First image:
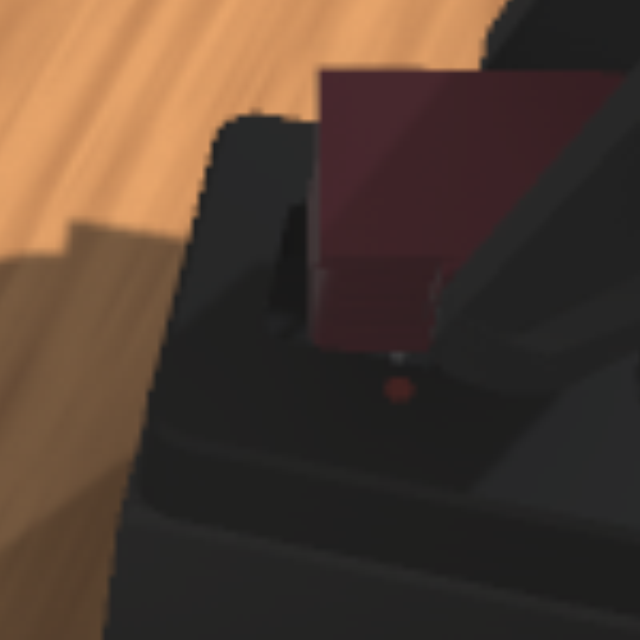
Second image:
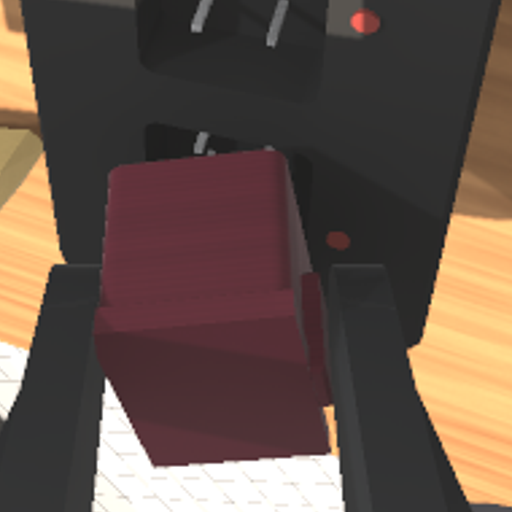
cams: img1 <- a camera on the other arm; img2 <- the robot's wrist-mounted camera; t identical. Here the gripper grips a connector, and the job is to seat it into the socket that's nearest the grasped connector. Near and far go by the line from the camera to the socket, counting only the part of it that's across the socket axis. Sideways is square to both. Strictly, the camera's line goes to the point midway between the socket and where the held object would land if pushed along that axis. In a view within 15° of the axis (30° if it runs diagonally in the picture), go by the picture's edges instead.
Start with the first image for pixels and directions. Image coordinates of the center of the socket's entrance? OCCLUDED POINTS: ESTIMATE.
[414, 291]

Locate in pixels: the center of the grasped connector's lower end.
[450, 268]

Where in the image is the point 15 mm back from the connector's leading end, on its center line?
[485, 164]

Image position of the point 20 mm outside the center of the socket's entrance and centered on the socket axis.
[470, 95]

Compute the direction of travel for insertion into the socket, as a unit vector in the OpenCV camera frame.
[0.01, 0.62, 0.79]

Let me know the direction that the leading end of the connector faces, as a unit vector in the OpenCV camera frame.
[0.09, 0.40, 0.91]

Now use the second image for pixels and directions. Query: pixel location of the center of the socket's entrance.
[226, 212]

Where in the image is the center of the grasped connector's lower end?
[217, 227]

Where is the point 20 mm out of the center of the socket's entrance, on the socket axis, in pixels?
[160, 423]

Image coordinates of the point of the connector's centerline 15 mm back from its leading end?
[217, 395]

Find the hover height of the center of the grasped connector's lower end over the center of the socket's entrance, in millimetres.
3.1 mm

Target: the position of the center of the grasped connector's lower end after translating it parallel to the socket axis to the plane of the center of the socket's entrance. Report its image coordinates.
[226, 198]

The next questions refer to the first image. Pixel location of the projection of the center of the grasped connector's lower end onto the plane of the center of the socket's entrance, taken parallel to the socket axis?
[442, 296]

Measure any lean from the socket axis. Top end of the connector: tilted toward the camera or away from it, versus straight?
Toward

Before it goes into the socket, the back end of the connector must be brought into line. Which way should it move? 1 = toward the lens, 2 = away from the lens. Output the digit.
2

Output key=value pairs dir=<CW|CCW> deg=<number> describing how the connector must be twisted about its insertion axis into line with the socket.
dir=CW deg=10

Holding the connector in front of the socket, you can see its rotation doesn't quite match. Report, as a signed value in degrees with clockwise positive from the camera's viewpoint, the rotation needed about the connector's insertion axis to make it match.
+10 degrees

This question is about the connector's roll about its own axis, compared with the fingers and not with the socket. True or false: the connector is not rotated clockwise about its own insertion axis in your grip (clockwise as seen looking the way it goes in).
True

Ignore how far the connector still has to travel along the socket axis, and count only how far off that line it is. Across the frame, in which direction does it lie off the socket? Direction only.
right

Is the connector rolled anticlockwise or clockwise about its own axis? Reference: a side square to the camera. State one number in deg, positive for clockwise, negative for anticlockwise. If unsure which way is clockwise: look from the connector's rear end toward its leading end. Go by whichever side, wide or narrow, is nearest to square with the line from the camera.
-18
